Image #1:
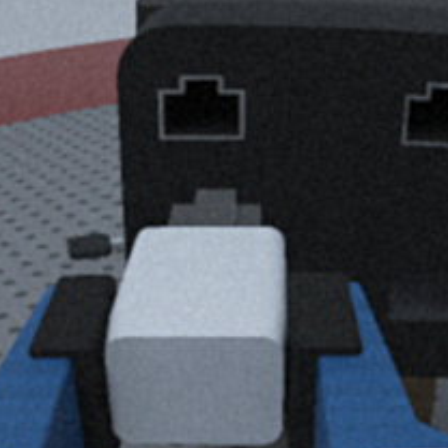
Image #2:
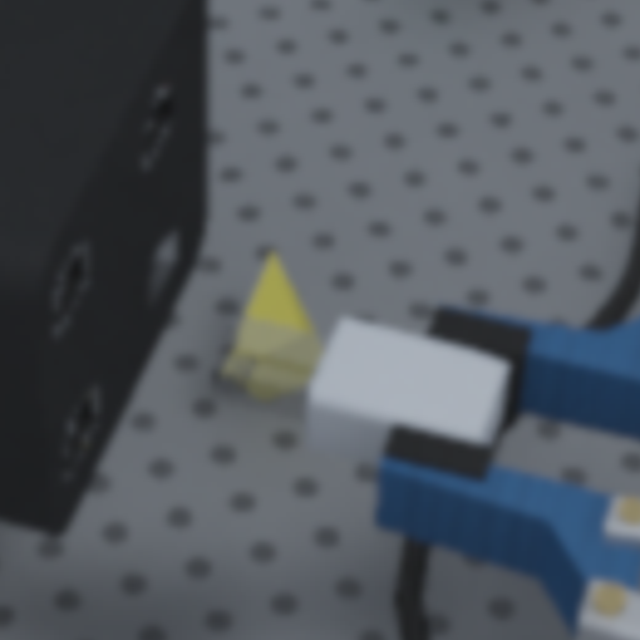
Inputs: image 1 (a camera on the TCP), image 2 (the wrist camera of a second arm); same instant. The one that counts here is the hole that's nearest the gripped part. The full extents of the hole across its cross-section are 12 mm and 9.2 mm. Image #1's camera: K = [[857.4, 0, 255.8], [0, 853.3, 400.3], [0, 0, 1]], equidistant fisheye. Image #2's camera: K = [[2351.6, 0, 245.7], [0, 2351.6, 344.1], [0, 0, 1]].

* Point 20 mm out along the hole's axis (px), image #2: (201, 321)
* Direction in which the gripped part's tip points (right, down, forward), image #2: [-0.94, -0.25, 0.21]
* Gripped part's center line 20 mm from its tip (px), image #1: (208, 293)
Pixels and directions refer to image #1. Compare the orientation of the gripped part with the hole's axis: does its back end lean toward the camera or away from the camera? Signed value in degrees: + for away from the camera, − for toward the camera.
0
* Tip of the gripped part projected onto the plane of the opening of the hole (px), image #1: (222, 173)
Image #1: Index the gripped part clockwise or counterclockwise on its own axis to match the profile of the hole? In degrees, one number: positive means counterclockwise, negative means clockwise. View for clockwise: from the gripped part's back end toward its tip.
-1
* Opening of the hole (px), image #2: (71, 289)
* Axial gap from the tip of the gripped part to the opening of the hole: 23 mm
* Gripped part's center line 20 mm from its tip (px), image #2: (354, 390)
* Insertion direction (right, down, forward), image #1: [-0.01, -0.56, 0.83]
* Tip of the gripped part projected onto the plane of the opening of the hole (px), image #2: (82, 320)
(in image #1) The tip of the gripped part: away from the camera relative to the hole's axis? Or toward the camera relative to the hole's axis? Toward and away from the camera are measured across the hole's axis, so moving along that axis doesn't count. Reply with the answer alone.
Away
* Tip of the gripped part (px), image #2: (225, 355)
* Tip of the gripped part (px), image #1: (217, 226)
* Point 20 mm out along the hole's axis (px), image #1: (193, 152)
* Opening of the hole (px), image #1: (201, 114)
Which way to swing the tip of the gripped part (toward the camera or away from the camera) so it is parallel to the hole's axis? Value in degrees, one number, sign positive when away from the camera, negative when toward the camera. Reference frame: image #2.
-1
